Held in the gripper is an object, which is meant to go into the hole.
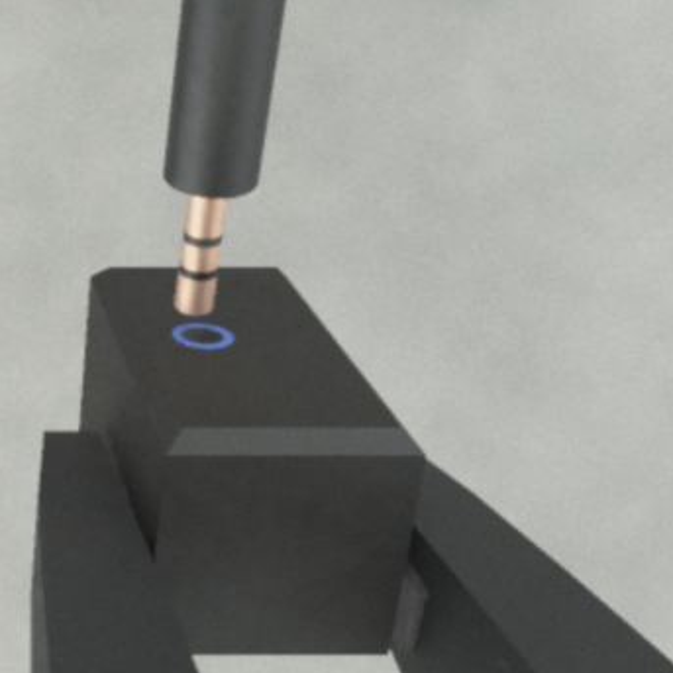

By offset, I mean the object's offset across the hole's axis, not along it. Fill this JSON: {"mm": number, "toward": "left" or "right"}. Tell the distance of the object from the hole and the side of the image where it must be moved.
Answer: {"mm": 1.1, "toward": "right"}
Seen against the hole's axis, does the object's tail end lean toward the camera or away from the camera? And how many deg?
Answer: 9° toward
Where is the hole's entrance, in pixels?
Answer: [202, 336]
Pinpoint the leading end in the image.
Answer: [193, 309]
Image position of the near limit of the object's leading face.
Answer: [192, 316]
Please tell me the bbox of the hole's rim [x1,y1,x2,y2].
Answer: [181, 327, 224, 344]
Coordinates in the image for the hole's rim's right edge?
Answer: [224, 338]
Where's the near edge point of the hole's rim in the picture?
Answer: [201, 344]
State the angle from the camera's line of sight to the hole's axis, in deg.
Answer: 67
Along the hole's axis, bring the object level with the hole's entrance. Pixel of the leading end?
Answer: [190, 333]
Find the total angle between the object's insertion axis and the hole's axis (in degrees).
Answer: 9
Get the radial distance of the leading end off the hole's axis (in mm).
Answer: 1.2
